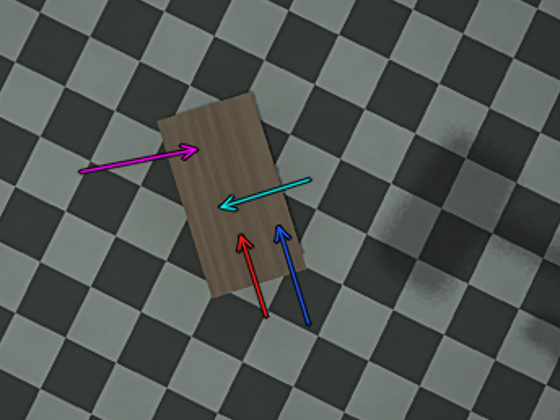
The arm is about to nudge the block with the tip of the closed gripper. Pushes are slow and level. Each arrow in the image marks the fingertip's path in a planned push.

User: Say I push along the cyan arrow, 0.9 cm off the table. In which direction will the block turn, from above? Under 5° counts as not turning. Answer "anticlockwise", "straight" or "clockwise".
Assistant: clockwise
